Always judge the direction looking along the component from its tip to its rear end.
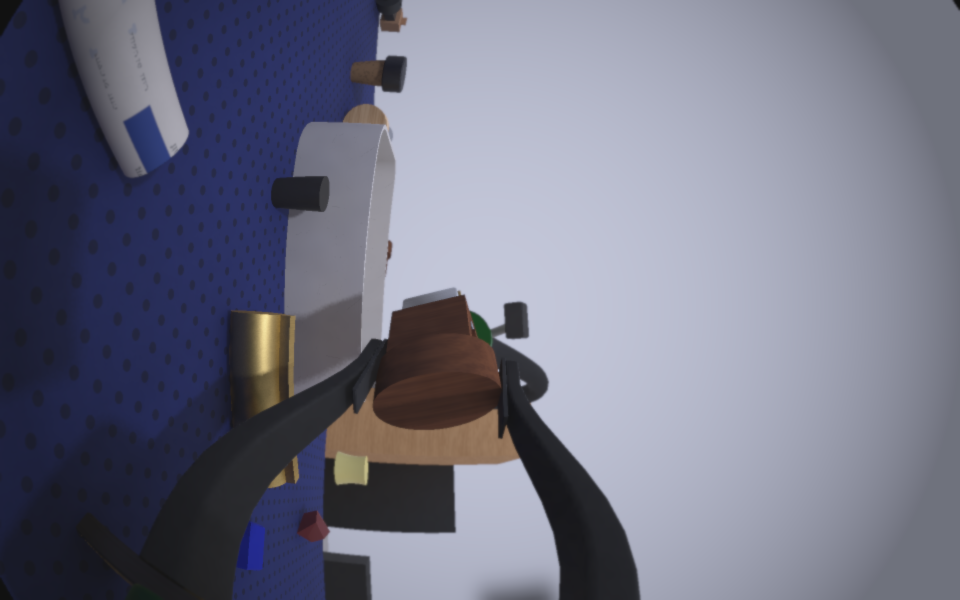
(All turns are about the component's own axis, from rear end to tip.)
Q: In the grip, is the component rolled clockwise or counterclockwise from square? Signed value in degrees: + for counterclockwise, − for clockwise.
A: -19.6
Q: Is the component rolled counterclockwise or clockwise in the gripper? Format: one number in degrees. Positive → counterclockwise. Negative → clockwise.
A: -19.6
